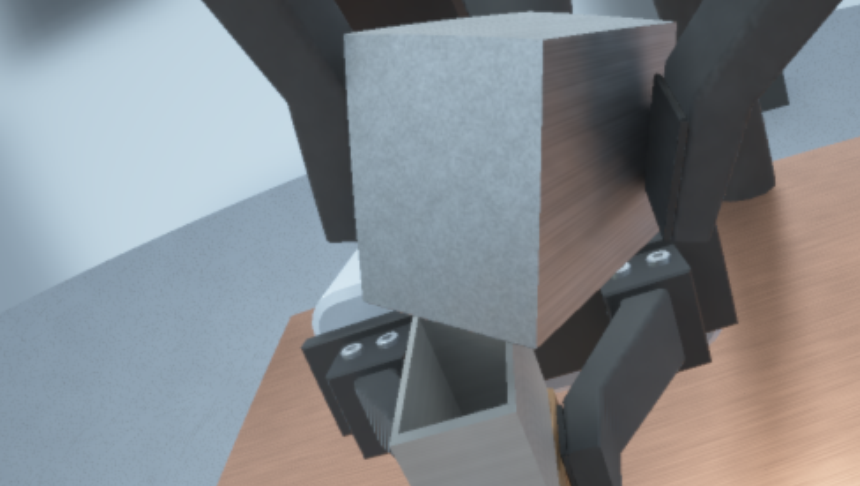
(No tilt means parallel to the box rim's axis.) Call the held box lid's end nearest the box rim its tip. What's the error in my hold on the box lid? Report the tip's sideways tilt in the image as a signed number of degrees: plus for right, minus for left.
-18.4°
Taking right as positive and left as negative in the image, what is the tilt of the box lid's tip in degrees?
-18.4°
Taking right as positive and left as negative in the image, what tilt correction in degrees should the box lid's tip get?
18.4°
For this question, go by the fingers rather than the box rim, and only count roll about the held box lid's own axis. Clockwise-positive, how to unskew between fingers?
-30.3°
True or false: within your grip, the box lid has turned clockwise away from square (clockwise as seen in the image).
True
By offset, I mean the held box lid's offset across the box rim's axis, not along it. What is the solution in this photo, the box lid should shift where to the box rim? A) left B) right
A
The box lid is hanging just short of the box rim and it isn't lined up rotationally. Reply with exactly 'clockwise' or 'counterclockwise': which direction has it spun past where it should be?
clockwise
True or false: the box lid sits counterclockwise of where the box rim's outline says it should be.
False.
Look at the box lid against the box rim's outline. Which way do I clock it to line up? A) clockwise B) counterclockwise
B
